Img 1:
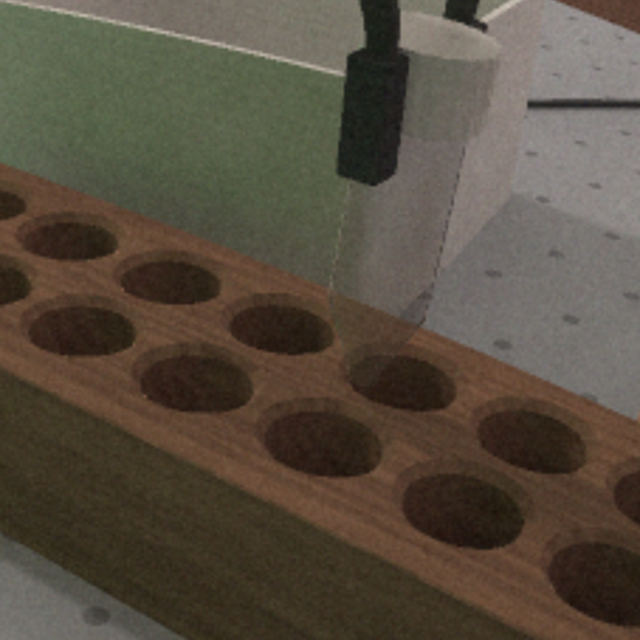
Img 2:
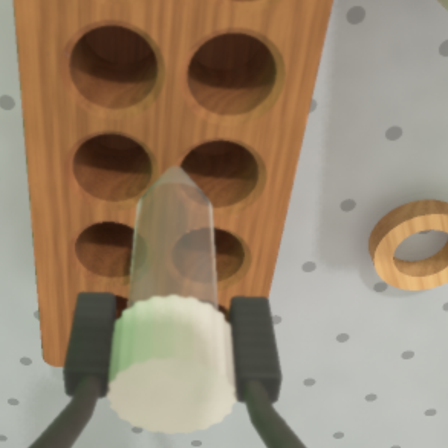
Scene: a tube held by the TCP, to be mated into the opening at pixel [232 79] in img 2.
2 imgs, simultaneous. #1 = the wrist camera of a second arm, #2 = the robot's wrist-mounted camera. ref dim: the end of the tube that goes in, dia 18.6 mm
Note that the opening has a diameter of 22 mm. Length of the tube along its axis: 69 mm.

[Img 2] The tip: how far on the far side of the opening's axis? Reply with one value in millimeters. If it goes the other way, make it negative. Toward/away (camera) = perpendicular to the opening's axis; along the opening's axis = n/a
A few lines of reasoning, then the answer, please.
Img 2: tip at (174, 173), opening at (232, 79)
Img 1: tip at (361, 379), opening at (282, 322)
Let g be the gap along the axis, d the offset away from img 2's camera, and s the offset to the right in img 2
s ≈ -15.9 mm
In img 2 it looks 21.2 mm out along the axis: 0.42 g + 0.9 d + 0.11 s = 21.2
In img 1 it looks -8.8 mm out along the axis: 0.87 g - 0.18 d + 0.45 s = -8.8
Solving: g = 3.1 mm, d = 24.1 mm
Answer: +24.1
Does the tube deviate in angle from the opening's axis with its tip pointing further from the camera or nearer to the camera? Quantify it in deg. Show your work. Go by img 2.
If it were straight, the tube would be seen about 33° from end-on
It's seen about 36° from end-on
Its tail end leans 36 - 33 = 3° further from the camera, so its tip points nearer to the camera
Answer: nearer, 3 degrees
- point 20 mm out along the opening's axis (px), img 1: (293, 235)
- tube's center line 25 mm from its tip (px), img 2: (173, 235)
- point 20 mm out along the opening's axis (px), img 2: (238, 117)
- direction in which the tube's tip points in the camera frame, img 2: [0.04, -0.63, 0.77]
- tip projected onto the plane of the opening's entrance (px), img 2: (174, 166)
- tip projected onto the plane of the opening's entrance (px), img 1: (359, 392)
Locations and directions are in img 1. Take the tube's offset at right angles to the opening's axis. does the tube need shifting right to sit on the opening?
no
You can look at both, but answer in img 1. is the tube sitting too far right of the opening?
yes
